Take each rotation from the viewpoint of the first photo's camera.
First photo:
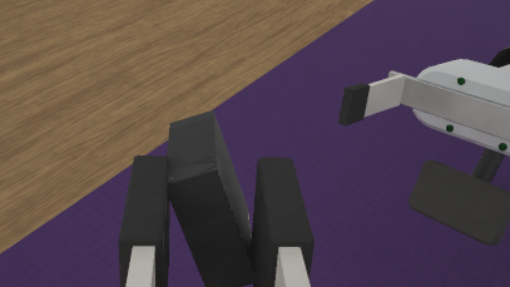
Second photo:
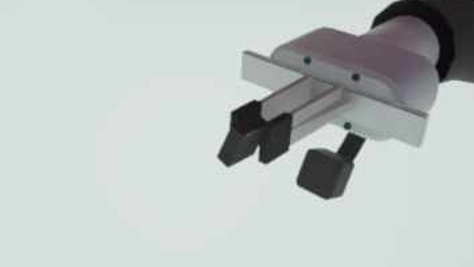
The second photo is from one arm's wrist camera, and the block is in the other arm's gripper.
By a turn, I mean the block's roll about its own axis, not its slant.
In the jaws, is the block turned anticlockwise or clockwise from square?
Anticlockwise
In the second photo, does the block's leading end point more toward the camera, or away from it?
Toward
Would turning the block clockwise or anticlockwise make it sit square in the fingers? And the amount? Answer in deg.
19.6° clockwise
